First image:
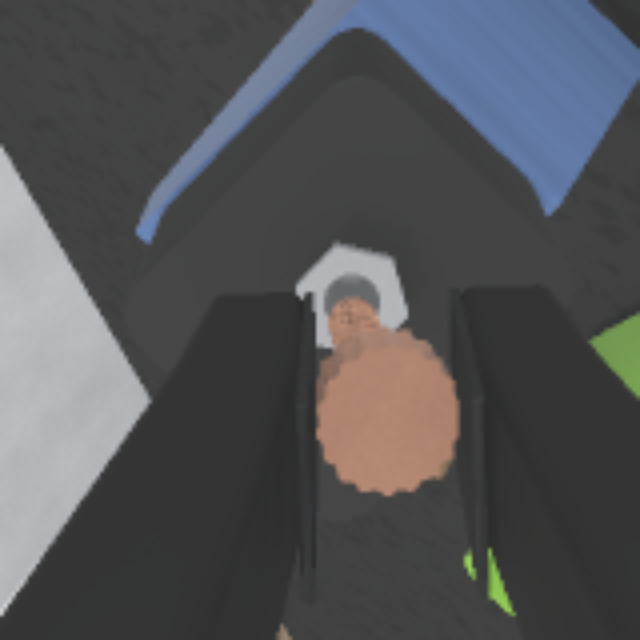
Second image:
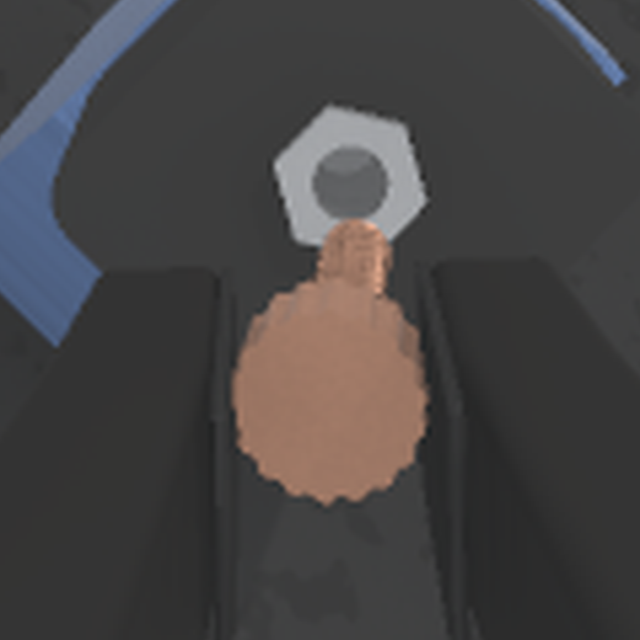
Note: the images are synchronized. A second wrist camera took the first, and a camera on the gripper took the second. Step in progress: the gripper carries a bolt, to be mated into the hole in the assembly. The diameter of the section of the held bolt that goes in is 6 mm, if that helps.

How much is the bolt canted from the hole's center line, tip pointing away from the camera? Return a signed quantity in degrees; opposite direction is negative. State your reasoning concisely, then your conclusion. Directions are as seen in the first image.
If it were straight, the bolt would be seen about 22° from end-on
It's seen about 19° from end-on
Its rear end leans 22 - 19 = 3° toward the camera, so its tip points away from the camera
Answer: 3
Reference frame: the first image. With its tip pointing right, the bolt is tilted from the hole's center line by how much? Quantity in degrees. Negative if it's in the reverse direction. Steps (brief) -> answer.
Tip at (352, 321)
20 mm back along its center line: (375, 383)
If it were straight, that would be at (353, 397)
The difference has a component of 22.2 px right
At about 9.62 px/mm, that's 22.2 / 9.62 = 2.3 mm
Its rear end leans asin(2.3 / 20) = 7° that way, so its tip points left
Answer: -7
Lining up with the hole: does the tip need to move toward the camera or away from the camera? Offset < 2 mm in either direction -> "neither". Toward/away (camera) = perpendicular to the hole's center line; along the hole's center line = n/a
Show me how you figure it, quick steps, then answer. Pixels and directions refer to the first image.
The first image: tip at (352, 321), hole at (351, 302)
The second image: tip at (356, 250), hole at (350, 183)
Let g be the gap along the axis, d the offset away from the first image's camera, and s the offset to the right in the first image
s ≈ 0.0 mm
In the first image it looks 2.2 mm out along the axis: 0.36 g + 0.93 d = 2.2
In the second image it looks 5.7 mm out along the axis: 0.27 g - 0.95 d - 0.12 s = 5.7
Solving: g = 12.5 mm, d = -2.5 mm
Answer: away
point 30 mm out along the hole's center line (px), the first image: (353, 409)
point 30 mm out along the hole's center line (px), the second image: (366, 291)
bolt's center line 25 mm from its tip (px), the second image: (333, 377)
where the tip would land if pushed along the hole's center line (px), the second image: (350, 209)
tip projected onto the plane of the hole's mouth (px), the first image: (351, 283)
